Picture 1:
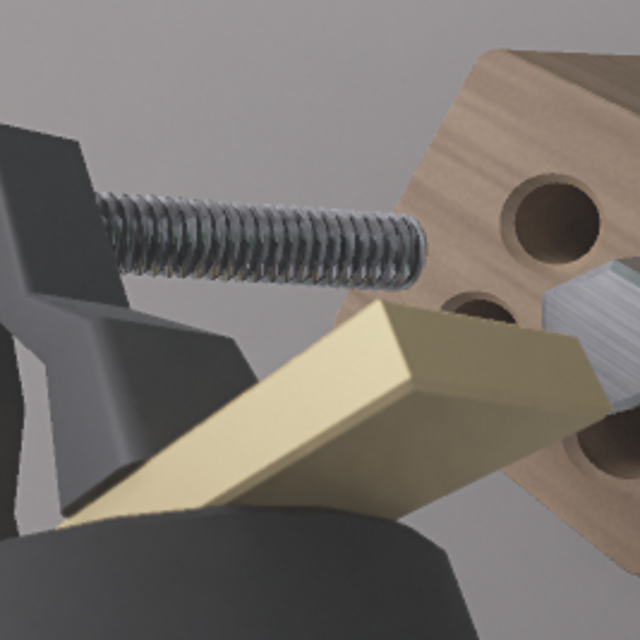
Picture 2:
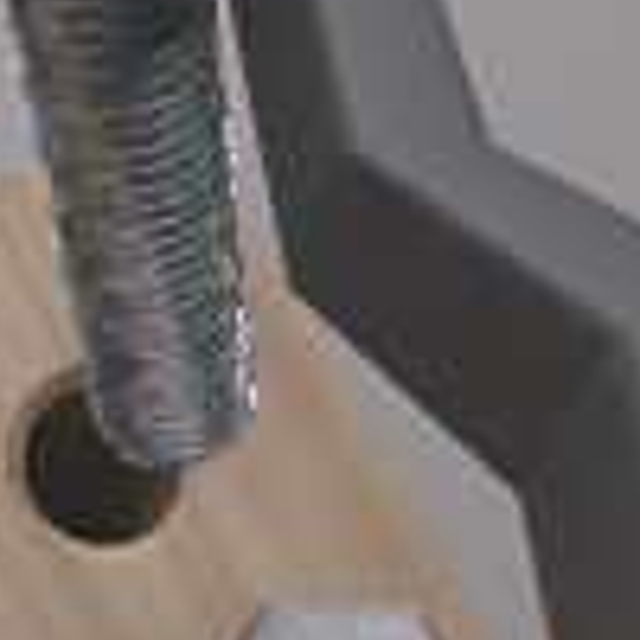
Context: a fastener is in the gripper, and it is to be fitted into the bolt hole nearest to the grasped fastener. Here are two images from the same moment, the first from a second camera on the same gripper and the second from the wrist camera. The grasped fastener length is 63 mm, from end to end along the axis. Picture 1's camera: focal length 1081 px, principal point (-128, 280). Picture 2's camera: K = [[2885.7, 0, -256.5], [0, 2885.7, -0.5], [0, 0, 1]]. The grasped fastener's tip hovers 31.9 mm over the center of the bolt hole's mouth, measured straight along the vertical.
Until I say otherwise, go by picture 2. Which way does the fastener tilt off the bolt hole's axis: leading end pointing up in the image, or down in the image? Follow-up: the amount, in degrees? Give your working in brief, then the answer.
Leading end at (174, 399)
30 mm back along its center line: (132, 137)
If it were straight, that would be at (289, 289)
The difference has a component of 159.9 px up in the image
At about 19.48 px/mm, that's 159.9 / 19.48 = 8.2 mm
Its rear end leans asin(8.2 / 30) = 16° that way, so its leading end points down in the image
=> Down, 16 degrees
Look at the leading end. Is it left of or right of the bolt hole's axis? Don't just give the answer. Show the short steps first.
Leading end at (174, 399), bolt hole at (106, 461)
Gap along the axis ≈ 31.9 mm
Pushed straight in, it lands at (87, 481)
Its miss has a component of 19.9 px left
Scale that way ≈ 14.24 px/mm
Offset = 19.9 / 14.24 = 1.4 mm
=> Left
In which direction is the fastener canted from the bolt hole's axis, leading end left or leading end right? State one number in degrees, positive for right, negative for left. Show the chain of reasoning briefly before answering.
Leading end at (174, 399)
30 mm back along its center line: (132, 137)
If it were straight, that would be at (289, 289)
The difference has a component of 140.6 px left
At about 19.82 px/mm, that's 140.6 / 19.82 = 7.1 mm
Its rear end leans asin(7.1 / 30) = 14° that way, so its leading end points right
=> +14
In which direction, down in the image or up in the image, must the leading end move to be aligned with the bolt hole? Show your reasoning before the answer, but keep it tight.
Leading end at (174, 399), bolt hole at (106, 461)
Gap along the axis ≈ 31.9 mm
Pushed straight in, it lands at (87, 481)
Its miss has a component of 20.1 px down in the image
Scale that way ≈ 14.36 px/mm
Offset = 20.1 / 14.36 = 1.4 mm
=> Up
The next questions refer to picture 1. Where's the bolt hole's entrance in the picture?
(550, 224)
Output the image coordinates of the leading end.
(403, 253)
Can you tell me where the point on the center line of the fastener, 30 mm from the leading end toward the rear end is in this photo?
(179, 238)
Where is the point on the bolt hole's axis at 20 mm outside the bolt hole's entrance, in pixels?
(464, 232)
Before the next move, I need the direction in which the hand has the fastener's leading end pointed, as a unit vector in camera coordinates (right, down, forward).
[0.98, 0.06, 0.17]
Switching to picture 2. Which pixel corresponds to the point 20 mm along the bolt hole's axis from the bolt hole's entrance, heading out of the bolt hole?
(159, 411)
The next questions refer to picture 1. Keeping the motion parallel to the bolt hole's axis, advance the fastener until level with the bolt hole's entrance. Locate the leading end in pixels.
(546, 238)
